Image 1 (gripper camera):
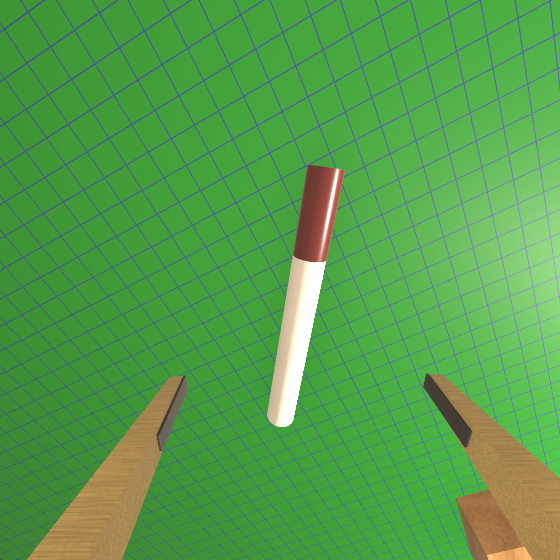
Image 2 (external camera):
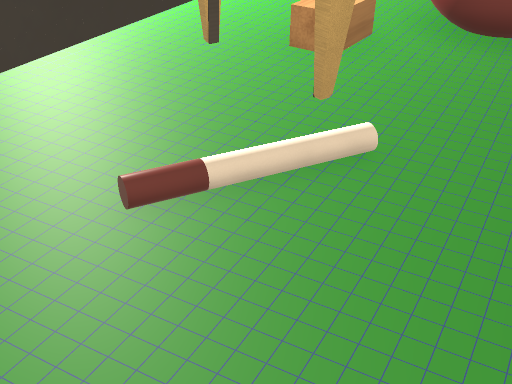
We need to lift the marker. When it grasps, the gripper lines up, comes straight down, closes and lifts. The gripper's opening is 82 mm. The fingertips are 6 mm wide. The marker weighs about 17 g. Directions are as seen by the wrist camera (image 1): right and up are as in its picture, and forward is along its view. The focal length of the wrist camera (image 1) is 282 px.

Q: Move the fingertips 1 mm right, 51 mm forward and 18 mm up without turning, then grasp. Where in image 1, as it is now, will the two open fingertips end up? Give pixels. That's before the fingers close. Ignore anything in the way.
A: (221, 312) and (377, 311)

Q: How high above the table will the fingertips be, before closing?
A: 5 mm

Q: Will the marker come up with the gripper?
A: Yes

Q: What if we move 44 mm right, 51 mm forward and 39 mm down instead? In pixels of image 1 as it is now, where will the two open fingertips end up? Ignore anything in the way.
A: (303, 421) and (458, 420)

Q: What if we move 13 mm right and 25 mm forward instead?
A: (237, 361) and (426, 359)

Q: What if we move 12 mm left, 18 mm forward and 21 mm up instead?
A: (172, 313) and (372, 312)
